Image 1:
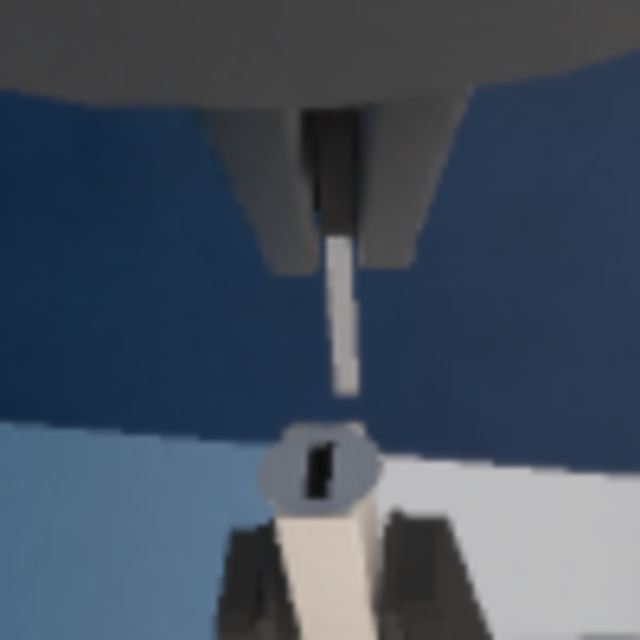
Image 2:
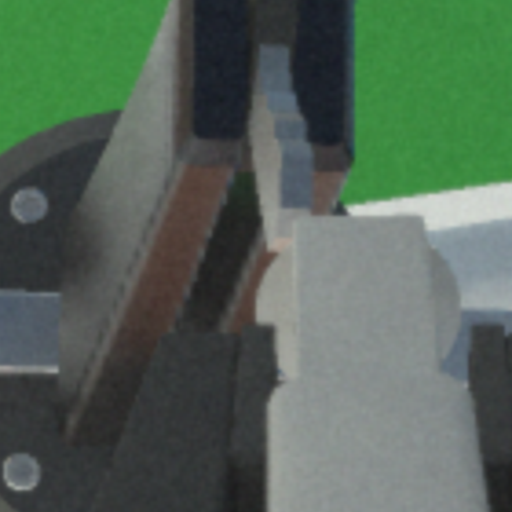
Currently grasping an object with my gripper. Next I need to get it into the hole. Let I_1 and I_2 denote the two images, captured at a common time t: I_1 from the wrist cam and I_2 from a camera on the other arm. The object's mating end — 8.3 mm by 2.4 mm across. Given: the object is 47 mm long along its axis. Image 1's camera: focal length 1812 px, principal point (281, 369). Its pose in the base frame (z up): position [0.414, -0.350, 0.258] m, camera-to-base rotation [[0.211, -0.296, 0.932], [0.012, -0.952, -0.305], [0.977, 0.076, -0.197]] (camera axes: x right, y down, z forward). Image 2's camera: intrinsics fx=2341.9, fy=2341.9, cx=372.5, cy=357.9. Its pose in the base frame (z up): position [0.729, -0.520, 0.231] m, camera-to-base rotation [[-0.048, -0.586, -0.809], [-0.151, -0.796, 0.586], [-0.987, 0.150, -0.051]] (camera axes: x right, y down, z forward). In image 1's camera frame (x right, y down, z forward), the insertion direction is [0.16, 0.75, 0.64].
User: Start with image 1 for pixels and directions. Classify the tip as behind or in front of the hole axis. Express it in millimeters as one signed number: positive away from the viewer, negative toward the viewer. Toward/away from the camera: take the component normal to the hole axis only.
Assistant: 0.5

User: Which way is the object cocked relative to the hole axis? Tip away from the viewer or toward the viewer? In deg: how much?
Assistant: 2° toward

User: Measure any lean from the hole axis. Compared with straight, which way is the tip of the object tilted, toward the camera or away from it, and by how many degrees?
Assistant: Toward the camera, 2°

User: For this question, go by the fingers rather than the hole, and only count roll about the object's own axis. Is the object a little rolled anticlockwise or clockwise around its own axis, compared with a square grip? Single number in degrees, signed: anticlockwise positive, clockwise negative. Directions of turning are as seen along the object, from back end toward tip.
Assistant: 2

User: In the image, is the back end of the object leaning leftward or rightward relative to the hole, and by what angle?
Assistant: Rightward, 5°

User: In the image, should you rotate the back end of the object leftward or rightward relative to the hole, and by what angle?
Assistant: Leftward, 5°

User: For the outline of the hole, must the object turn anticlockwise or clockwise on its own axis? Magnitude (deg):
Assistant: 8° clockwise

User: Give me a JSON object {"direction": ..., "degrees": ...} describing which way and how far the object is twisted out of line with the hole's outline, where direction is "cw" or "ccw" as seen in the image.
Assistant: {"direction": "ccw", "degrees": 8}
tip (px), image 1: (346, 386)
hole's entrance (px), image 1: (319, 470)
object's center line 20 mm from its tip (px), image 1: (336, 231)
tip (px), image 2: (293, 223)
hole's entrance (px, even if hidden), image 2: (359, 312)
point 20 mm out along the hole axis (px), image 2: (350, 186)
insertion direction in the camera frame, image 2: [0.04, 0.50, -0.86]
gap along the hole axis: 11.0 mm
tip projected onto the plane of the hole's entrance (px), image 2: (294, 295)
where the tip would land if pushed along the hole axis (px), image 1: (359, 460)

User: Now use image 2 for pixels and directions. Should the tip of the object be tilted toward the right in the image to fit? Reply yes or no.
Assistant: no

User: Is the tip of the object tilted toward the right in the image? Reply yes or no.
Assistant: yes

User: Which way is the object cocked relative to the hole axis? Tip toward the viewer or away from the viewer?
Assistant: away

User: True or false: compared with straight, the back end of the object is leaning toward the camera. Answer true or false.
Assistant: true
